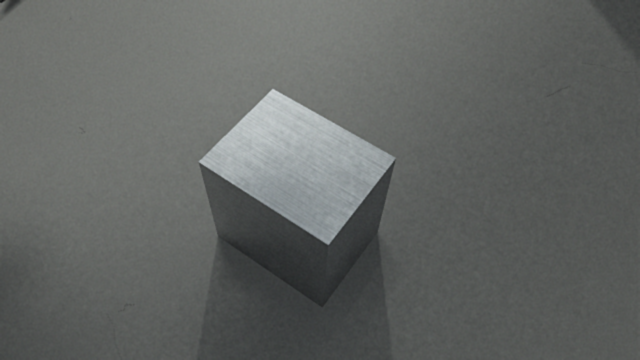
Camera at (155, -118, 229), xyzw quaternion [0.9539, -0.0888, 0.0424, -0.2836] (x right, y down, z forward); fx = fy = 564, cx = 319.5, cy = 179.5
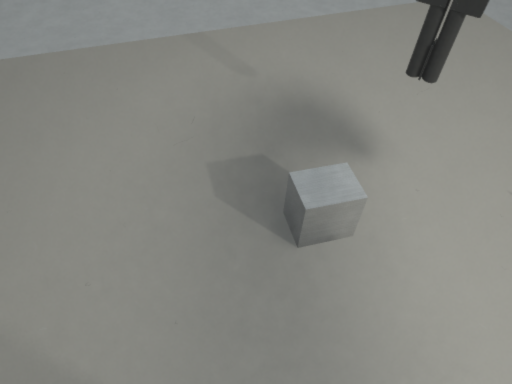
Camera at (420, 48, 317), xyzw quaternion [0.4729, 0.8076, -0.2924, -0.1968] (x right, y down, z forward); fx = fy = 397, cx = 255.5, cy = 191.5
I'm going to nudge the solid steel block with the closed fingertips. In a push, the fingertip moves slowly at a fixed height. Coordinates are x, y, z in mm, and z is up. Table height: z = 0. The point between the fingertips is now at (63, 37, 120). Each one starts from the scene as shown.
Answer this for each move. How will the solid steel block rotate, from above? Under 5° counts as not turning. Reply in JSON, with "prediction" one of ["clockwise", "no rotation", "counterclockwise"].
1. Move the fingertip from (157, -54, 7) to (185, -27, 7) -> {"prediction": "counterclockwise"}
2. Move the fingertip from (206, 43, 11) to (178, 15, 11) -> {"prediction": "counterclockwise"}
